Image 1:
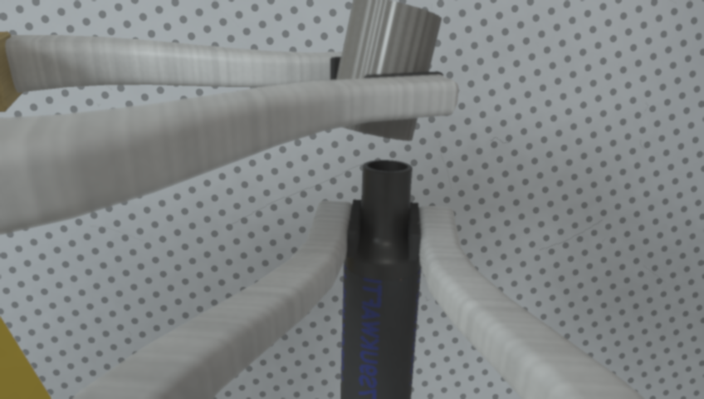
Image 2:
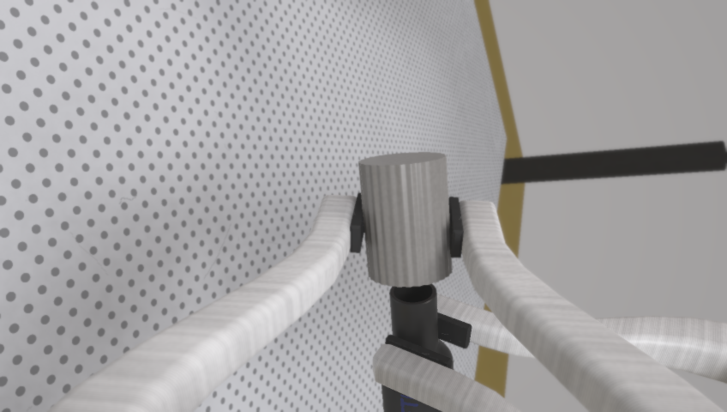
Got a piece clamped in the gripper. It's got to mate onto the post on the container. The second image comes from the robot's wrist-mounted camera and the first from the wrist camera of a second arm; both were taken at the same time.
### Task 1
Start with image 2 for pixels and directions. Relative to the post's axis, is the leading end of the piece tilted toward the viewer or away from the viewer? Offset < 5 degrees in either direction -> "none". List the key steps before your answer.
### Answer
If it were straight, the piece would be seen about 58° from end-on
It's seen about 70° from end-on
Its back end leans 70 - 58 = 12° away from the viewer, so its leading end points toward the viewer
Answer: toward
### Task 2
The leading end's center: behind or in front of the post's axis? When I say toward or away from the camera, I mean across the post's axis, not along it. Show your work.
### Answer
Image 2: leading end at [410, 271], post at [413, 291]
Image 1: leading end at [370, 130], post at [387, 165]
Let g be the gap along the axis, d the offset away from image 2's camera, and s the offset to the right in image 2
s ≈ -0.4 mm
In image 2 it looks 4.2 mm out along the axis: 0.83 g + 0.56 d = 4.2
In image 1 it looks -4.0 mm across the axis (right is positive): 0.89 d + 0.45 s = -4.0
Solving: g = 8.0 mm, d = -4.3 mm
Answer: in front
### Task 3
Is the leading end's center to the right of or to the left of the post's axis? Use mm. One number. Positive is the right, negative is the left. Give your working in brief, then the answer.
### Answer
Leading end at [410, 271], post at [413, 291]
Gap along the axis ≈ 7.9 mm
Pushed straight on, it lands at [411, 301]
Its miss has a component of 1.9 px to the left
Scale that way ≈ 4.44 px/mm
Offset = 1.9 / 4.44 = 0.4 mm
Answer: -0.4
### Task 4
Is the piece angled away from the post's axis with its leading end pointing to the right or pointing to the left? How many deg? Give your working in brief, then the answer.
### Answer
Leading end at [410, 271]
20 mm back along its center line: [403, 180]
If it were straight, that would be at [405, 186]
The difference has a component of 2.0 px to the left
At about 4.9 px/mm, that's 2.0 / 4.9 = 0.4 mm
Its back end leans asin(0.4 / 20) = 1° that way, so its leading end points to the right
Answer: right, 1 degree
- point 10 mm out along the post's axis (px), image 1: [389, 120]
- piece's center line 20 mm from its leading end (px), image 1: [392, 33]
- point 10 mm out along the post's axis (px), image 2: [411, 253]
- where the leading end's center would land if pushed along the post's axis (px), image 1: [368, 166]
